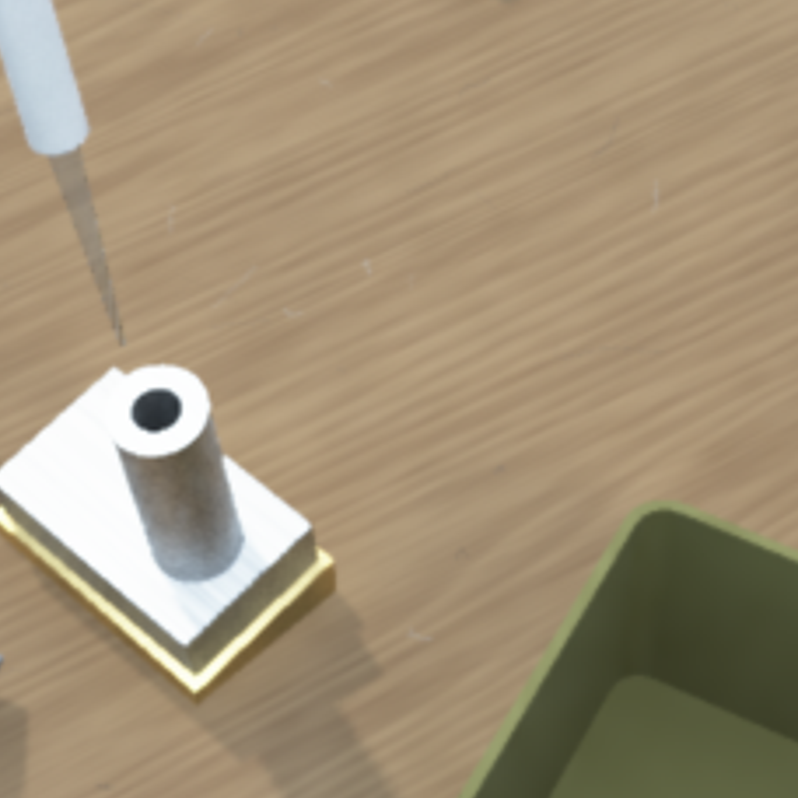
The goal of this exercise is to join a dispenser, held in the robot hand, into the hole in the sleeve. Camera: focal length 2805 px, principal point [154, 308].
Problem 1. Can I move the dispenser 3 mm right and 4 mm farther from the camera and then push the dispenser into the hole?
Not yet. Swing the dispenser's tail end 17.8 degrees closer to the camera, pivoting on its leading end. Then make that move, and slide it straight in.
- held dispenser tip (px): [122, 345]
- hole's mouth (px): [156, 410]
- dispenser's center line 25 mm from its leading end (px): [92, 245]
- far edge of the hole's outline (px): [149, 388]
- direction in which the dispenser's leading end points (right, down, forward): [0.23, 0.77, 0.60]
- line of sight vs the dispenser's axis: 52.8 degrees
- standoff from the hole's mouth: 31 mm
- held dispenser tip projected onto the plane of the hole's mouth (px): [149, 428]
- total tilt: 17.8 degrees
